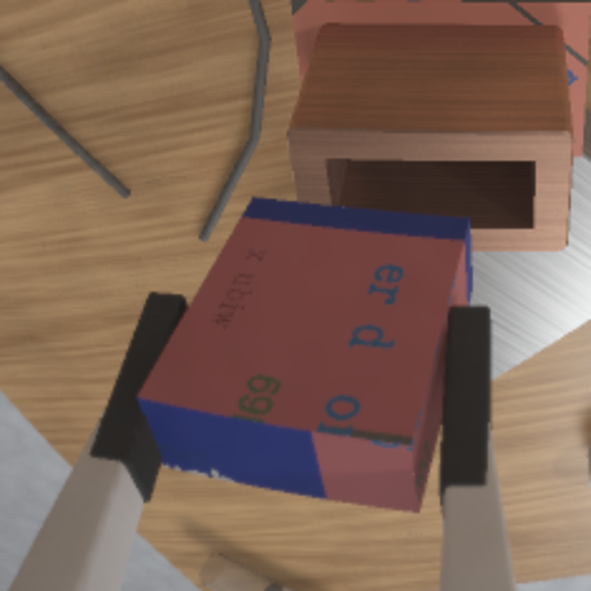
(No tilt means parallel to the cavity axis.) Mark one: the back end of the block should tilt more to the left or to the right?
right
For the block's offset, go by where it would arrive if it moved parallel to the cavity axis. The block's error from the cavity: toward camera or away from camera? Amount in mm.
Toward camera, 4.7 mm.
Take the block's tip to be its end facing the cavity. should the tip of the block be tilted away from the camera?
no
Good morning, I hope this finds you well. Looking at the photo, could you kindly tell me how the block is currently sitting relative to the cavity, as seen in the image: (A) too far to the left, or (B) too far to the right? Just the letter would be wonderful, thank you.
A
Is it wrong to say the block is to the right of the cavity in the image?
Yes
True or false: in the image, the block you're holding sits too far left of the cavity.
True
